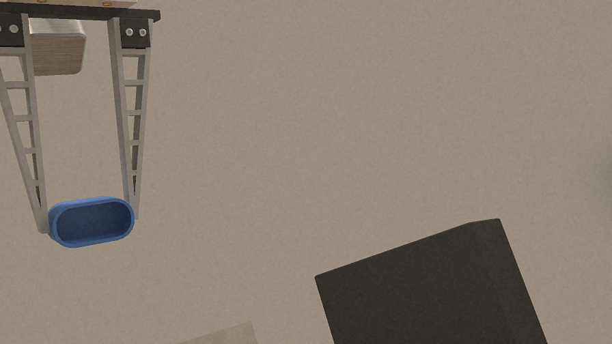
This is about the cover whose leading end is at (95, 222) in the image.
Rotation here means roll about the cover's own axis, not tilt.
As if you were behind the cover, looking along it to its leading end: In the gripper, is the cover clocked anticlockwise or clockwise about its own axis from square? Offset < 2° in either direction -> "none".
none
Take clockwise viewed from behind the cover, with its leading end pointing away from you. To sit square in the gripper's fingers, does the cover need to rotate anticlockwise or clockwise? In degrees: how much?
1° anticlockwise
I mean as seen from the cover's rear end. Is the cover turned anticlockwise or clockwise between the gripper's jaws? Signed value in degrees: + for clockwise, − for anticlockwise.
1
